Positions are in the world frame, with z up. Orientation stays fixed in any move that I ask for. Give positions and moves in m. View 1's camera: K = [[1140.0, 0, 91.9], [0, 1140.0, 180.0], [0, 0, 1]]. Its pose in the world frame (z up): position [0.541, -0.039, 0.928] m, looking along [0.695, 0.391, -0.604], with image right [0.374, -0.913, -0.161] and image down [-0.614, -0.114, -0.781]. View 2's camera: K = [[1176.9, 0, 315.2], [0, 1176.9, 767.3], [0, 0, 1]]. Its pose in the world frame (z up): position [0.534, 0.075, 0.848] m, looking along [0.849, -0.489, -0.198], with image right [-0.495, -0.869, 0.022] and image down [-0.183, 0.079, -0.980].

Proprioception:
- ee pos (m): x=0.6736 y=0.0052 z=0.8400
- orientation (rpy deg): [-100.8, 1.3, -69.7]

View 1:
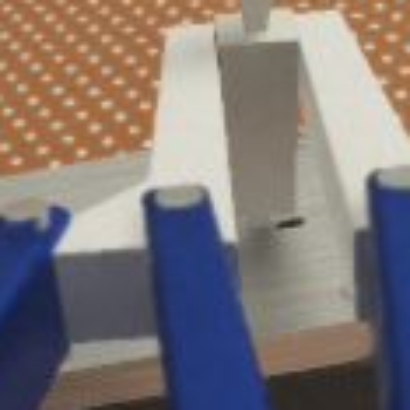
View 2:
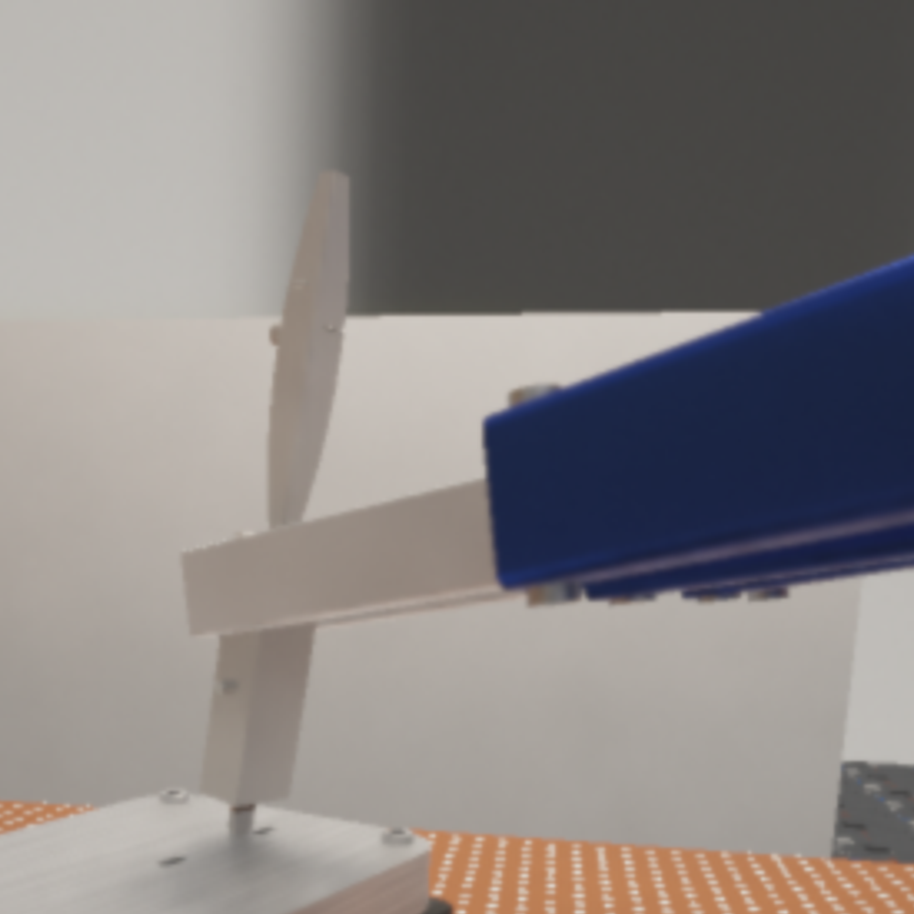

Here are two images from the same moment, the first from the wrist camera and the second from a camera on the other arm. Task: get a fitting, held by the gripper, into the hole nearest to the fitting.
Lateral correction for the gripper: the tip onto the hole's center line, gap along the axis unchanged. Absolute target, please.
x=0.6751 y=0.0009 z=0.8400
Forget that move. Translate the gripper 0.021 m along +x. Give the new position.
x=0.6946 y=0.0052 z=0.8400
